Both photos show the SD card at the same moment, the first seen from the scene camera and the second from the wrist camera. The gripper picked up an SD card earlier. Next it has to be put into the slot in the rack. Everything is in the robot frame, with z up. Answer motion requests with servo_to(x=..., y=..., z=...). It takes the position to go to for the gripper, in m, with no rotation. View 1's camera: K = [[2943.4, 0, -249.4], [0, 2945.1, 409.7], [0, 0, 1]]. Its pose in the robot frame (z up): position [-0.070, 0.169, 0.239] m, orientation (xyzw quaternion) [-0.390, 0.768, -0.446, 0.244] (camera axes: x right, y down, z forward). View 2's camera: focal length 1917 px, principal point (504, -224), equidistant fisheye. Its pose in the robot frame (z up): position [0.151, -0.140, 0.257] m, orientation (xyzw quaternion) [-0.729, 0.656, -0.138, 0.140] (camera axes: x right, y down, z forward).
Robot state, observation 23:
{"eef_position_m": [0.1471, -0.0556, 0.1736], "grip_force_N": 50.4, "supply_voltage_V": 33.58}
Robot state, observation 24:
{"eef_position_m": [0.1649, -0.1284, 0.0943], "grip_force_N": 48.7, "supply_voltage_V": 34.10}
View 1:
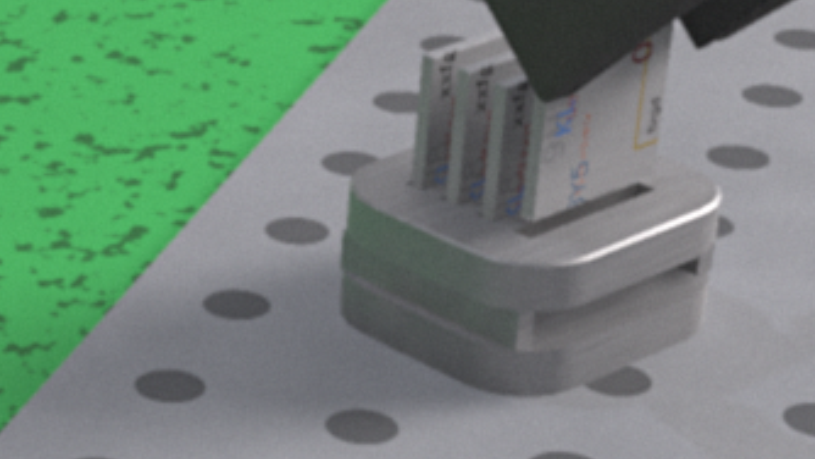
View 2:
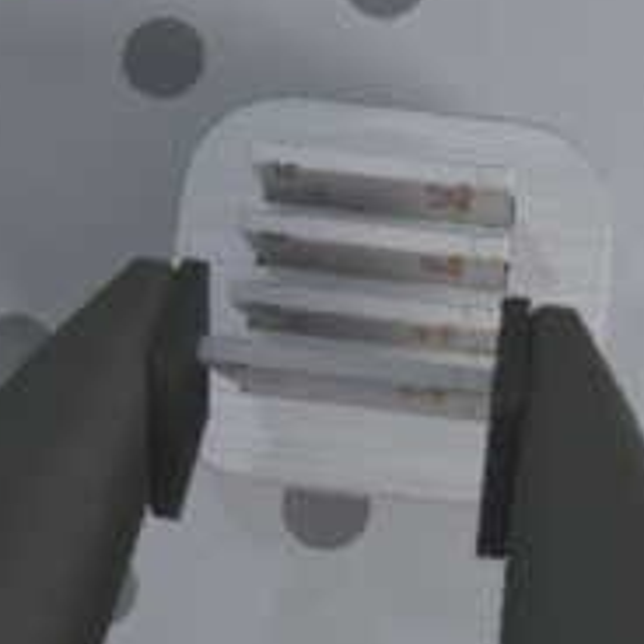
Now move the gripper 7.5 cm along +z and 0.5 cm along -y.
servo_to(x=0.1649, y=-0.1334, z=0.1693)
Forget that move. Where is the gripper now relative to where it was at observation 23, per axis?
[0.0178, -0.0728, -0.0793]
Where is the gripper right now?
[0.1649, -0.1284, 0.0943]
